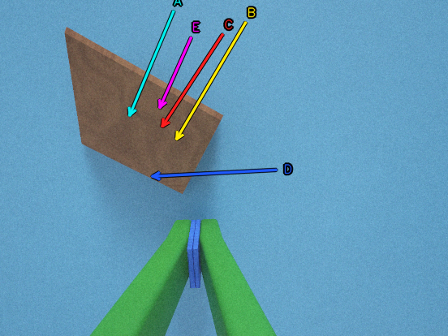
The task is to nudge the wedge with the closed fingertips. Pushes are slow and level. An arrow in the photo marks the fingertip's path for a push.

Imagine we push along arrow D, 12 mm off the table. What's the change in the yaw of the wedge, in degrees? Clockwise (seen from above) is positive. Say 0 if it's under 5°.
44
